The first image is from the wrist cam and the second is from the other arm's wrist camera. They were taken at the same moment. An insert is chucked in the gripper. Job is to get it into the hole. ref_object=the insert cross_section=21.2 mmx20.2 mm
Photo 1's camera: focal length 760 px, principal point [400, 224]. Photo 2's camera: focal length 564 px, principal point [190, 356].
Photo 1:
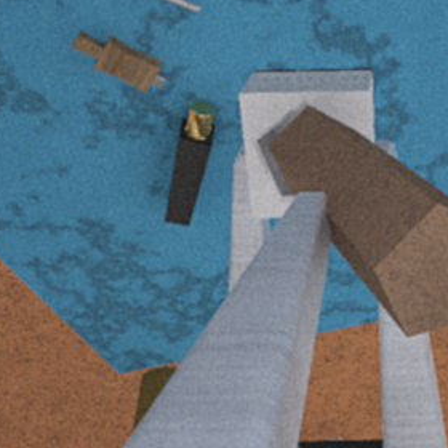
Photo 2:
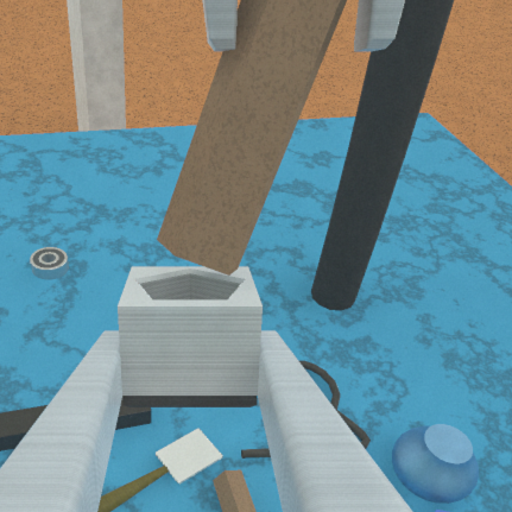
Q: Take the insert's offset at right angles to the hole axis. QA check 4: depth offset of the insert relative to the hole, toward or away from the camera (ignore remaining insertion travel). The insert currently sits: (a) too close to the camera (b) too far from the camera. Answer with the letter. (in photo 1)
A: a
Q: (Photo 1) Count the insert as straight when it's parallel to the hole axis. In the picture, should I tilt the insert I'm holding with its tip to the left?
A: No
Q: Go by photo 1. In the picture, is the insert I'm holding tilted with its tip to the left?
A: Yes
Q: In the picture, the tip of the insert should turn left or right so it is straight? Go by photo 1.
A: right
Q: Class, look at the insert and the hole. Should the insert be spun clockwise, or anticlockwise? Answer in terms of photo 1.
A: clockwise
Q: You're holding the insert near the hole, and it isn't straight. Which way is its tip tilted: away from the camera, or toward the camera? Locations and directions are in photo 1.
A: away
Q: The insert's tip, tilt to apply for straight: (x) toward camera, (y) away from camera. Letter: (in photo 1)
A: x
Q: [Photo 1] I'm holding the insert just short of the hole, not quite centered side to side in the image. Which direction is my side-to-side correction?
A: Leftward.
